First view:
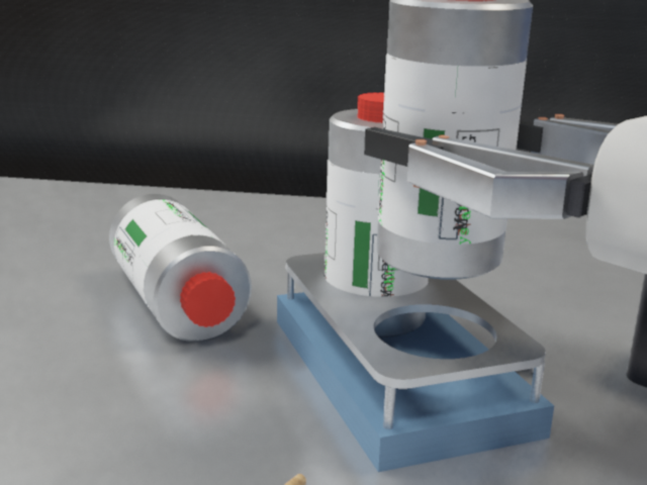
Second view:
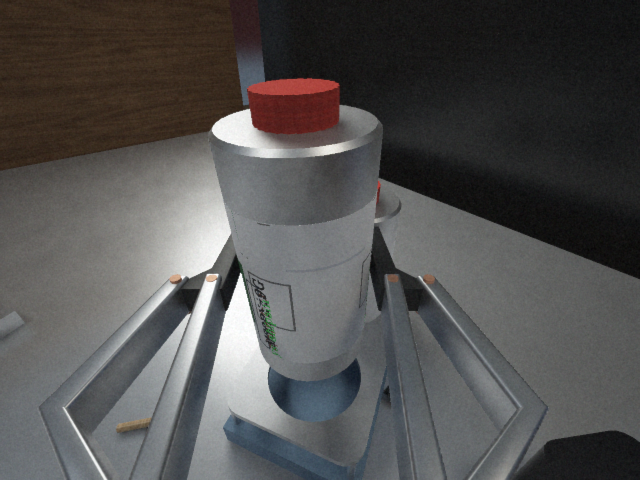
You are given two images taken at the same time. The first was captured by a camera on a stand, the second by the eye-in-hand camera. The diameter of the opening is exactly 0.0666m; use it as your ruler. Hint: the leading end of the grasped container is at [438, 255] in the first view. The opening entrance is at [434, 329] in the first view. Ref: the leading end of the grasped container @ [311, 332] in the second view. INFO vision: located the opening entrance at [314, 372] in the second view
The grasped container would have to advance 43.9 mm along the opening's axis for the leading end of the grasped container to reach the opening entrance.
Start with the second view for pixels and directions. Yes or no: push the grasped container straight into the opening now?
No. Move the grasped container 2 mm to the right. Then slide it straight in.
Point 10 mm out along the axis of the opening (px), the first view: [436, 313]
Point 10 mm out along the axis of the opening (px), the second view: [314, 364]
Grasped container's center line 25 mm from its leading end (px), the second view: [309, 306]
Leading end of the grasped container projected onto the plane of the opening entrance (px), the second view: [312, 372]
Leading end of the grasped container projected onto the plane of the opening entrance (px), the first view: [432, 330]
